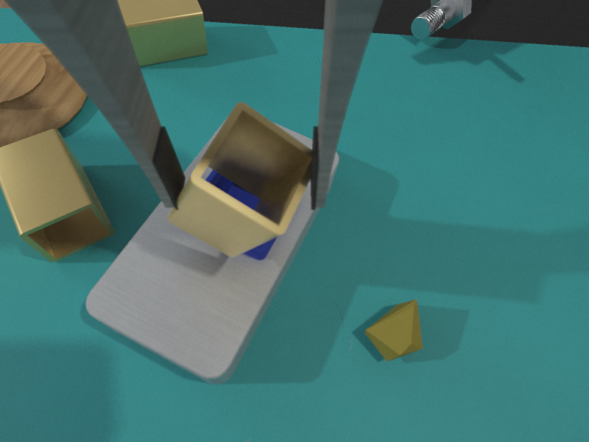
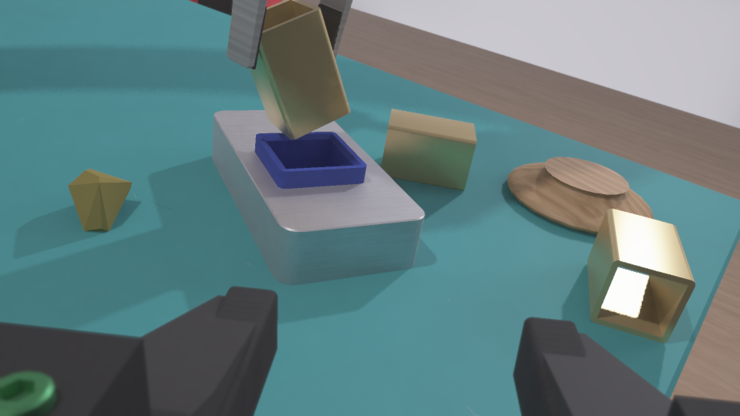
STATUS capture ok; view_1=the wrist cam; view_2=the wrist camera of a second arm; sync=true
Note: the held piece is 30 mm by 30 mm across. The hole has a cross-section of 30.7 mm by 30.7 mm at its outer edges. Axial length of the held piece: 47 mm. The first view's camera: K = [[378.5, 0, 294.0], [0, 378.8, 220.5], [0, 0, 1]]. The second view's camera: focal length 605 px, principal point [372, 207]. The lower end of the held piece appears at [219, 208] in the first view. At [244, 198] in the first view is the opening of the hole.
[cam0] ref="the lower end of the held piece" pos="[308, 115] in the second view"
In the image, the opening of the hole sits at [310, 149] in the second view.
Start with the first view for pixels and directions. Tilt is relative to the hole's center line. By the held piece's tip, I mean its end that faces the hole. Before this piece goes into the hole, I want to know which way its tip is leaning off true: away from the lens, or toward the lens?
Away from the lens
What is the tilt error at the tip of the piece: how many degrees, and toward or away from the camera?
16° away from the camera
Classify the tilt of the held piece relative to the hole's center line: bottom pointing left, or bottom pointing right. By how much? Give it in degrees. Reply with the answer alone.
left, 18°
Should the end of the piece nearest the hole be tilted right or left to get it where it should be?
right
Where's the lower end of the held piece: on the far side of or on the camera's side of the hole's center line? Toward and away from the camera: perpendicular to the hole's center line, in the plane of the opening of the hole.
camera's side
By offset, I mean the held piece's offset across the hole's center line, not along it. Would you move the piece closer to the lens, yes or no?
No
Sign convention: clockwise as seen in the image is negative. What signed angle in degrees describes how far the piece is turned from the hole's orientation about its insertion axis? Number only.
4
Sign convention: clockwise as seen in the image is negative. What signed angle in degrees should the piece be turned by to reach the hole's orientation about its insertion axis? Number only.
-4
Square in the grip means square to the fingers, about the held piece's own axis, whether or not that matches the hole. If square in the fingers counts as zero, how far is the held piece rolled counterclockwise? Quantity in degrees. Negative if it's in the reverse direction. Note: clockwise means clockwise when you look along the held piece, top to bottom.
-26
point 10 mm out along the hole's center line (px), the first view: [243, 186]
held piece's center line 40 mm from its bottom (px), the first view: [252, 174]
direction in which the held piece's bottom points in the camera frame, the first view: [-0.43, 0.22, 0.88]
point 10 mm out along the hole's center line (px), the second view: [312, 128]
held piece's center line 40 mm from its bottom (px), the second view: [280, 31]
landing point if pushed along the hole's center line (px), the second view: [306, 137]
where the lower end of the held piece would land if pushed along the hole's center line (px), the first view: [221, 220]
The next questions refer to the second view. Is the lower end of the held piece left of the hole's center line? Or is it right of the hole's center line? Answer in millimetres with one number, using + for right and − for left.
-2.4
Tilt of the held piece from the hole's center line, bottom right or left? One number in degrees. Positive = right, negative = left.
23
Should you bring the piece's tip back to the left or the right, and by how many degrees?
The left, 23°
